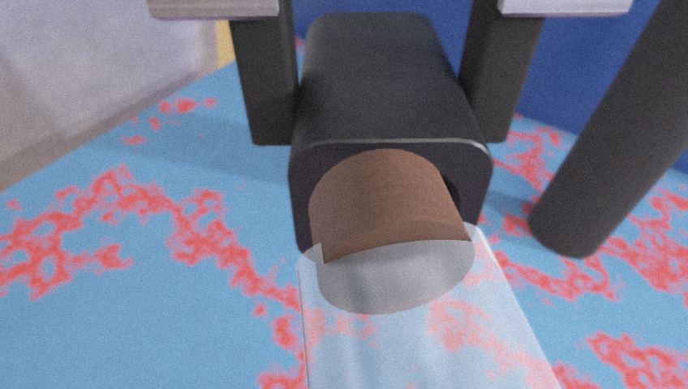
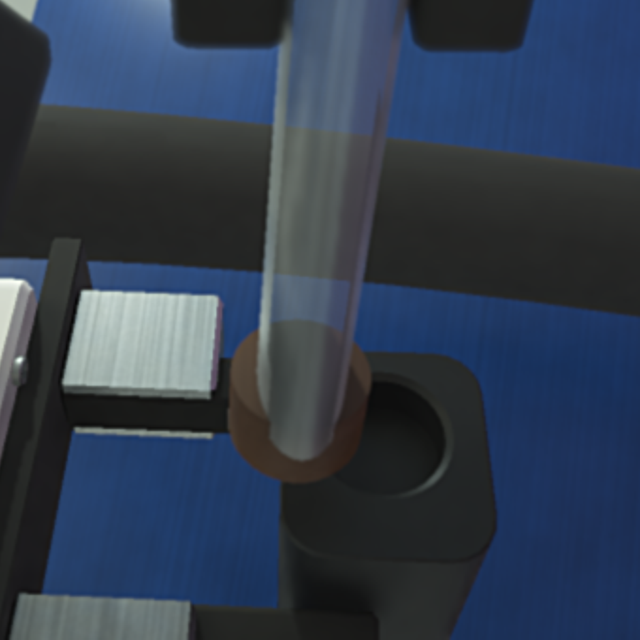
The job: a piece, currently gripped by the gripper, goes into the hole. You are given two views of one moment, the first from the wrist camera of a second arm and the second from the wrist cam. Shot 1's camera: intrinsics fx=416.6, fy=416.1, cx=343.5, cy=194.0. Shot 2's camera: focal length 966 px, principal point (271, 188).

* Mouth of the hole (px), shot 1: (400, 211)
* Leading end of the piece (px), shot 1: (375, 199)
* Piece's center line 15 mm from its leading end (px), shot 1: (403, 296)
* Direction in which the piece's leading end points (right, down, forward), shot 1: [-0.15, -0.70, 0.70]
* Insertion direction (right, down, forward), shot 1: [-0.01, -0.68, 0.74]
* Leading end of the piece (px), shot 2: (294, 428)
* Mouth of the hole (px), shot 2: (383, 432)
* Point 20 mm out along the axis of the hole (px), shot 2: (396, 360)
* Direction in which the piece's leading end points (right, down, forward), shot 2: [-0.05, 0.77, 0.64]
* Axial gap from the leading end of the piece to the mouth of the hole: 11 mm
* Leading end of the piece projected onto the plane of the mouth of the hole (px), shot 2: (293, 464)
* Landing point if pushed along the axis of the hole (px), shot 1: (370, 150)
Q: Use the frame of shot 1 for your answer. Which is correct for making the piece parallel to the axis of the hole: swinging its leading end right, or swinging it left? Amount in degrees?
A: Right, 8 degrees
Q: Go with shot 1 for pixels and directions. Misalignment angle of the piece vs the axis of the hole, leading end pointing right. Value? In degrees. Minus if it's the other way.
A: -8
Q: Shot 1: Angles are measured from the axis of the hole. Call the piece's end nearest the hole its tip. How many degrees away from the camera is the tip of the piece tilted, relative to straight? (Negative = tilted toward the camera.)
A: -4°
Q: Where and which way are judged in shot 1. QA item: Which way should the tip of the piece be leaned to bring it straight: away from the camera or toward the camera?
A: The tip should be leaned 4° away from the camera.
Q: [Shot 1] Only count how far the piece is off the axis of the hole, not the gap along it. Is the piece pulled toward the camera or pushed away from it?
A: pulled
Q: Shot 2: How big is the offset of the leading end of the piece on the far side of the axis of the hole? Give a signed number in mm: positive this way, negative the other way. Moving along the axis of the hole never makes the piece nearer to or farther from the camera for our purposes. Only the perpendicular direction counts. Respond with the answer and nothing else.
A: -7
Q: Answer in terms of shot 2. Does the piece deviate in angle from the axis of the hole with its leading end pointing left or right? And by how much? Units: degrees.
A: Left, 2 degrees
